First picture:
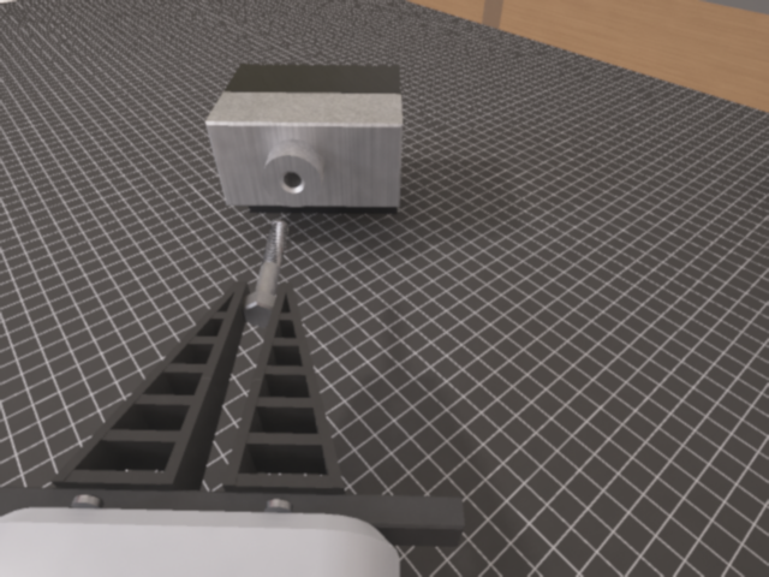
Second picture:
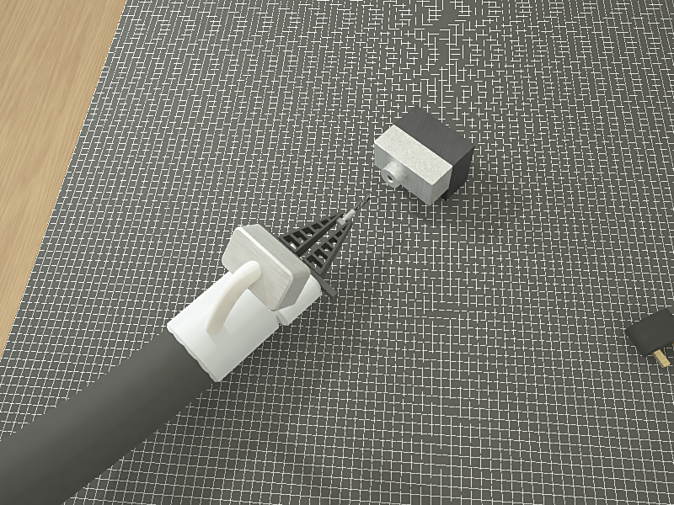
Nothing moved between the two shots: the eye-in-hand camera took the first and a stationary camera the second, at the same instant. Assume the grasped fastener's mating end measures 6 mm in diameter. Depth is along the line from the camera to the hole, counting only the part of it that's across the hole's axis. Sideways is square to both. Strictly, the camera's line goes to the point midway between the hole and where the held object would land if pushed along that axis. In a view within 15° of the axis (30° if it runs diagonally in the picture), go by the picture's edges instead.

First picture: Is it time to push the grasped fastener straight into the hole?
Yes. It's lined up and straight, so guide it straight in.
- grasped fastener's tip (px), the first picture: [280, 227]
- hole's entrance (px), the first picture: [292, 182]
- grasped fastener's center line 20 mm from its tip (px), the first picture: [271, 265]
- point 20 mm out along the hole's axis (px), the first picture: [284, 212]
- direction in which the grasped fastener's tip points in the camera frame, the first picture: [-0.02, -0.68, 0.73]
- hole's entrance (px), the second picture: [389, 178]
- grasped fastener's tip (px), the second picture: [368, 197]
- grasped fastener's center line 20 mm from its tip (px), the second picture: [354, 210]
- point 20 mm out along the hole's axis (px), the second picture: [375, 191]
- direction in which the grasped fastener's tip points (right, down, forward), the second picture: [0.68, -0.66, 0.31]
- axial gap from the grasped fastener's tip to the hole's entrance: 29.0 mm
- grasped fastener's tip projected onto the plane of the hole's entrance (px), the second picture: [389, 178]
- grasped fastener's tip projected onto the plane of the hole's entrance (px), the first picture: [291, 182]
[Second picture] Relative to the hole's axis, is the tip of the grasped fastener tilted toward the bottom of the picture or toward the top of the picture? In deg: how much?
up, 1 degree
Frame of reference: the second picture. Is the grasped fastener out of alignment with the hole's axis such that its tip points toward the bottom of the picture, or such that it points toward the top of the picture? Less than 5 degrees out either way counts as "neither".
neither
